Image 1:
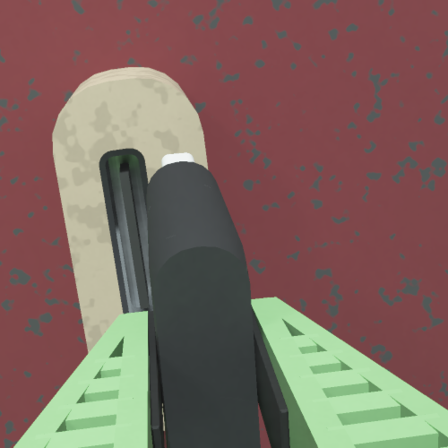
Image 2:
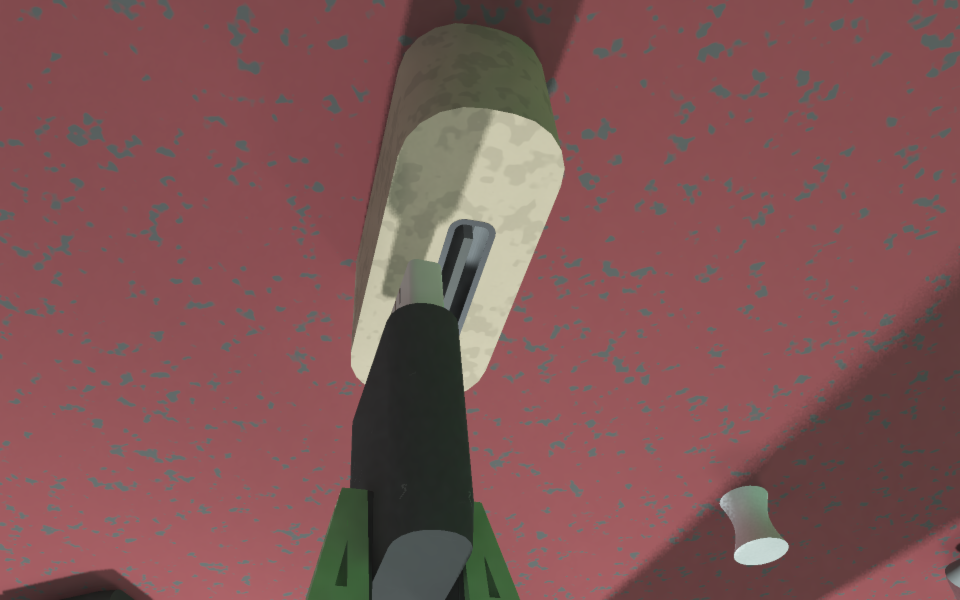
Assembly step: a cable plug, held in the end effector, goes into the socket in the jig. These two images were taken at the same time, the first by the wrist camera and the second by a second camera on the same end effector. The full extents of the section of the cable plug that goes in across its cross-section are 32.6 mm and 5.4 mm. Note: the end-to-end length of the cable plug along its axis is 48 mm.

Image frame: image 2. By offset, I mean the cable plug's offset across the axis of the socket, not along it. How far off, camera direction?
1.0 mm too close to the camera.
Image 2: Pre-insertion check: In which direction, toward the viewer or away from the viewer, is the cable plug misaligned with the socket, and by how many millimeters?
Toward the viewer, 1.0 mm
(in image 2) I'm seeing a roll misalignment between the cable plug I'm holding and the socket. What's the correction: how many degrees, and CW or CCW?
3° CCW
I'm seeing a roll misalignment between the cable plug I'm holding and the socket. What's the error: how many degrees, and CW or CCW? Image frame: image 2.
3° CW
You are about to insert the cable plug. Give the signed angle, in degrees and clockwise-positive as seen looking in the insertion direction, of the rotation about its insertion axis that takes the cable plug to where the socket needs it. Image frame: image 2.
-3°
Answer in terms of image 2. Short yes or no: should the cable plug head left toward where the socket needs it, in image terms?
No
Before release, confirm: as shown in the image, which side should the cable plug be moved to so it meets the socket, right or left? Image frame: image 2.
Right
